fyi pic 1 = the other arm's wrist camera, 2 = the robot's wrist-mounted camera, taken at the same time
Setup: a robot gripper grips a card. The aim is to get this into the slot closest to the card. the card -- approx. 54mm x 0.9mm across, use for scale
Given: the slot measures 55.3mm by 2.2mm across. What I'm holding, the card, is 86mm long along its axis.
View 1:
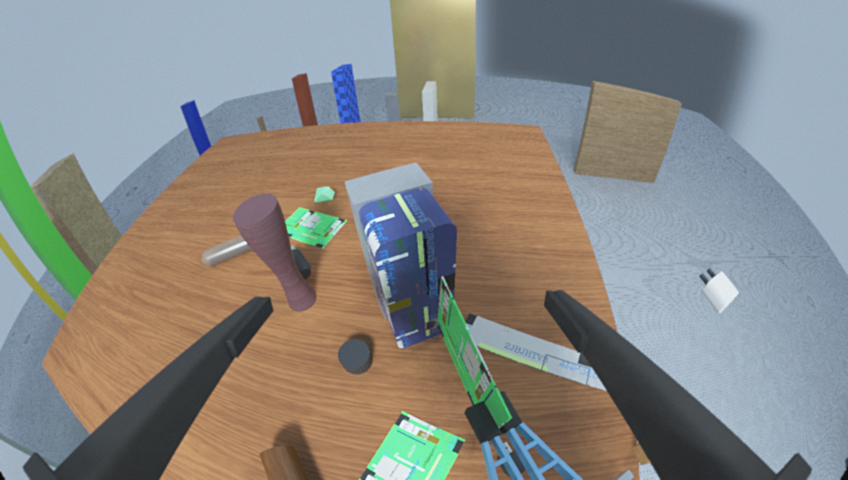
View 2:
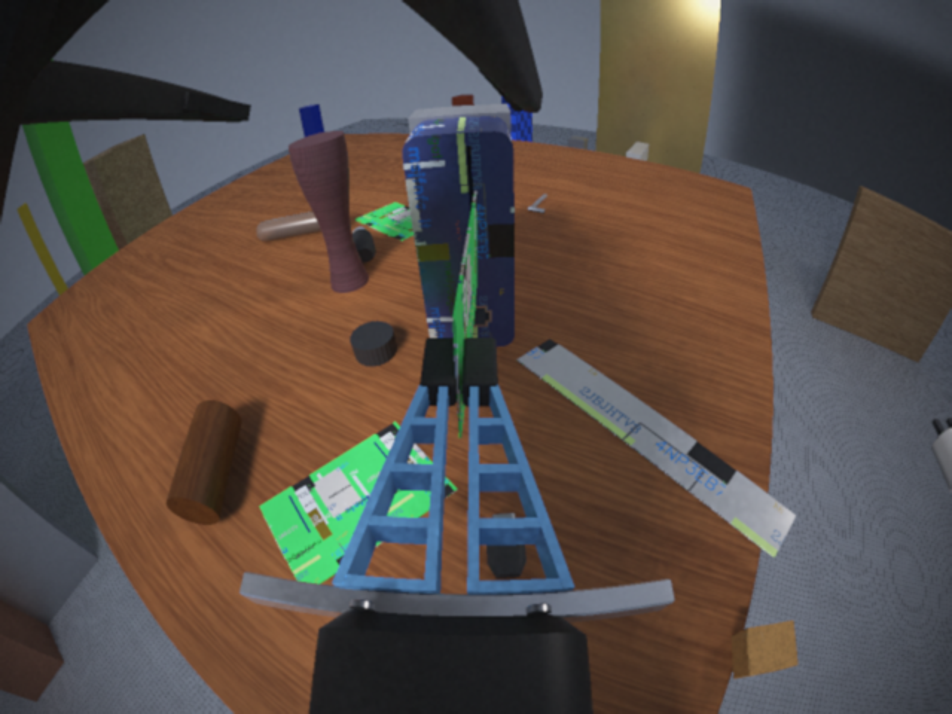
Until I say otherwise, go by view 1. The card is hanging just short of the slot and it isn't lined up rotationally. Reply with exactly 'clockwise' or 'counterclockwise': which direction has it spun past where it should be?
clockwise
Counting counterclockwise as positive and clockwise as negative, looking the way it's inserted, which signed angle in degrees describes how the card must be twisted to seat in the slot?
3°
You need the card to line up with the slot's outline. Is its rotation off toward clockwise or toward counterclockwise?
It's off toward clockwise.
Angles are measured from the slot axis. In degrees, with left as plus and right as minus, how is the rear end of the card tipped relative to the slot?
+4°
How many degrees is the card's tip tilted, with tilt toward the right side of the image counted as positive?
4°
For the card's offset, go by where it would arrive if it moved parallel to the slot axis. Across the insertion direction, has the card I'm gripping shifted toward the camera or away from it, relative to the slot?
It has shifted away from the camera.
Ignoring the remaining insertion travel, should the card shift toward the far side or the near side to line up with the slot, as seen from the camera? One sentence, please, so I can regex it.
It should shift toward the near side.
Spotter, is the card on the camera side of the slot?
No
